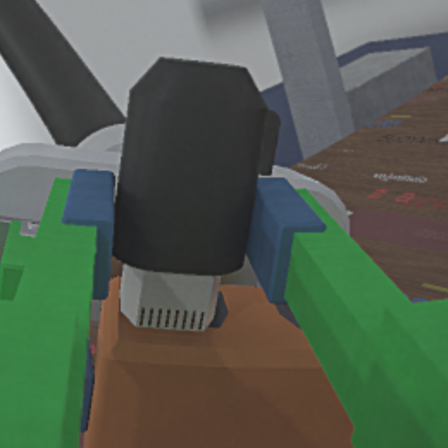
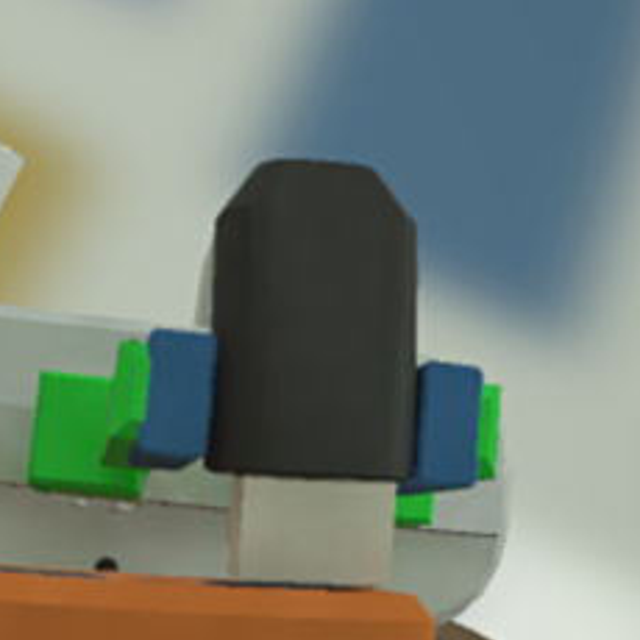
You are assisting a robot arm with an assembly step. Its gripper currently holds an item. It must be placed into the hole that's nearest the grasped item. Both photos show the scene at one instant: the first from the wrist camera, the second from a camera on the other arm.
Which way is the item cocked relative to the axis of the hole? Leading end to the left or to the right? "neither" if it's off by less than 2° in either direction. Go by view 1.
neither

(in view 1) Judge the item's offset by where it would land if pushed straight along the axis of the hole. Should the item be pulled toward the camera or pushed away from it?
pushed

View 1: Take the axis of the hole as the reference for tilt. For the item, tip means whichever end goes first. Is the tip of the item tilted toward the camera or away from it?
toward

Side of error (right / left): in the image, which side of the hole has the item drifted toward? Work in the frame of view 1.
Left

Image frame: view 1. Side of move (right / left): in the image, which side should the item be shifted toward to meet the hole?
Right
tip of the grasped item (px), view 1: (166, 312)
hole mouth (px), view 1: (182, 306)
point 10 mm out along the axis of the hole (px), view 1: (191, 258)
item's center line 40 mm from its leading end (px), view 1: (199, 92)
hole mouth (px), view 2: (277, 585)
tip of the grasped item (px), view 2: (299, 578)
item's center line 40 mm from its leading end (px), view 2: (315, 216)
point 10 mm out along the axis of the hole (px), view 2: (282, 490)
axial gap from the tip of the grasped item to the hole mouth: 0.7 mm
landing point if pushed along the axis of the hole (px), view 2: (299, 585)
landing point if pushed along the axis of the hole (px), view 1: (165, 315)
